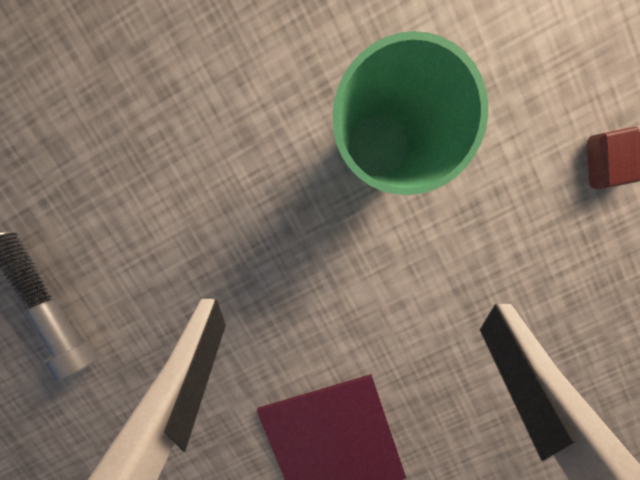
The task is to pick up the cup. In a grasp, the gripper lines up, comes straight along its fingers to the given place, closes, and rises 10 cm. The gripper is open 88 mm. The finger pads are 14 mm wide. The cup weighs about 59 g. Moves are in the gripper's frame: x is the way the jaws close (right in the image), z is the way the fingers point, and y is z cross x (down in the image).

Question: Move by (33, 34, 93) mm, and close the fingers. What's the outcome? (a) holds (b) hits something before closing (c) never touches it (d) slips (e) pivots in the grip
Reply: c
